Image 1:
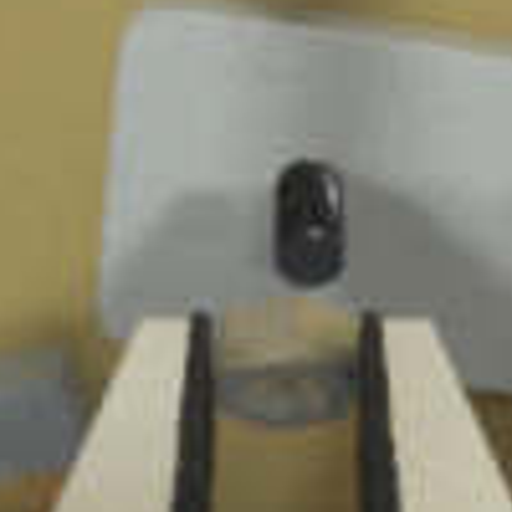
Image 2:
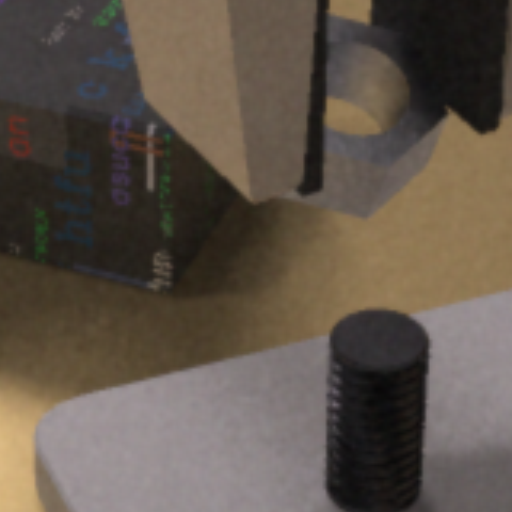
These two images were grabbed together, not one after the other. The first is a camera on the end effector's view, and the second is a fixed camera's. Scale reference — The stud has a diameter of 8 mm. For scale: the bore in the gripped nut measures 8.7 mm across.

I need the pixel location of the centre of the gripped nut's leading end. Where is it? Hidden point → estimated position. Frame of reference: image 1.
[285, 333]
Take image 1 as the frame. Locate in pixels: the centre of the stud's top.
[310, 260]
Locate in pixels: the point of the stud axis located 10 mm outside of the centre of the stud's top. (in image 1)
[311, 317]
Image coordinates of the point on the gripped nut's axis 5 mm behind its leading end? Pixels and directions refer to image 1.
[285, 379]
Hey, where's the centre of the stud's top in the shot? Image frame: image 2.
[379, 336]
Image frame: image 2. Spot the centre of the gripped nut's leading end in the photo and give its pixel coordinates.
[330, 142]
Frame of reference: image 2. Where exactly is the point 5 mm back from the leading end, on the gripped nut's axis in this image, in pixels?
[346, 102]
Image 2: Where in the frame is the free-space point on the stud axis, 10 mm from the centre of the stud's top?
[384, 232]
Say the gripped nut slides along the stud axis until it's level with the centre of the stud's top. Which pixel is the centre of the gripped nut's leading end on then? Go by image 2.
[325, 323]
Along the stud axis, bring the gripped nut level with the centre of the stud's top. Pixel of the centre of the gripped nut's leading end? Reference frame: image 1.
[285, 233]
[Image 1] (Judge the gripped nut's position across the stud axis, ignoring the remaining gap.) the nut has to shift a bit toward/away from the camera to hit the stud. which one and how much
away, 4 mm
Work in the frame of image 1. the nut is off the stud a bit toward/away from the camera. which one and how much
toward, 4 mm
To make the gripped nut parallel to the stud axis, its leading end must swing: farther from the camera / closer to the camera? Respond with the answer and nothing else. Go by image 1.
farther
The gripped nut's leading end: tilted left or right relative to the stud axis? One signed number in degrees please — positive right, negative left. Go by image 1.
0
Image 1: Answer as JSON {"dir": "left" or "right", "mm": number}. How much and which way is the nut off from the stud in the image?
{"dir": "left", "mm": 3}
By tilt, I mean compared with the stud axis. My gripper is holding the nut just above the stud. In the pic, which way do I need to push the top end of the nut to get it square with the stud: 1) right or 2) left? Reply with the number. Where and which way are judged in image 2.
2
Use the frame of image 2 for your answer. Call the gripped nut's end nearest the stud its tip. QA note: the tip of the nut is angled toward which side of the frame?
Left
